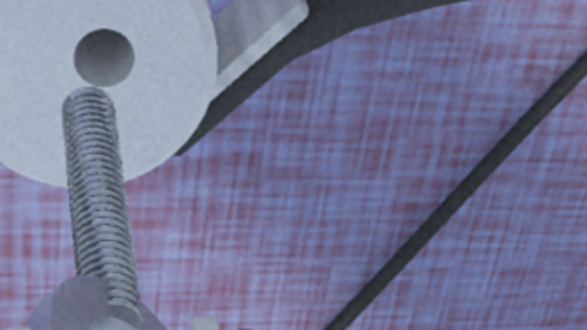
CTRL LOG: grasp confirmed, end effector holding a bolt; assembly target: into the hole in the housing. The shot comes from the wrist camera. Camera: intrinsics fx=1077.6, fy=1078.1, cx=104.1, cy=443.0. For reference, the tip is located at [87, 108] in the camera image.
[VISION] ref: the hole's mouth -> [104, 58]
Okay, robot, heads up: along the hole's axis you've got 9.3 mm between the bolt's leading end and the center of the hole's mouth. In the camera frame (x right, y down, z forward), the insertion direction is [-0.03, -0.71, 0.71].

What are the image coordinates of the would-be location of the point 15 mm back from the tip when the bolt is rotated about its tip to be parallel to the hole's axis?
[91, 198]
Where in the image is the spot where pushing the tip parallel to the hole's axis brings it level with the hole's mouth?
[85, 60]
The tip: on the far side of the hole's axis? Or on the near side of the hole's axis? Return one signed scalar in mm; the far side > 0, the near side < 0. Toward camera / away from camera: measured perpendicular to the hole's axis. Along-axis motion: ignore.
0.1
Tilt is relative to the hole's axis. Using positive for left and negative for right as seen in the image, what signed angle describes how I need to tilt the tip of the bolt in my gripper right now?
-2°
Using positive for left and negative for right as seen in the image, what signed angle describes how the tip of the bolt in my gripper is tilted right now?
2°
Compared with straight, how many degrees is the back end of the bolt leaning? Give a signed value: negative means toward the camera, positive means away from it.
+10°
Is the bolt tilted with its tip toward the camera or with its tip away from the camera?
It's tilted 10° with its tip toward the camera.
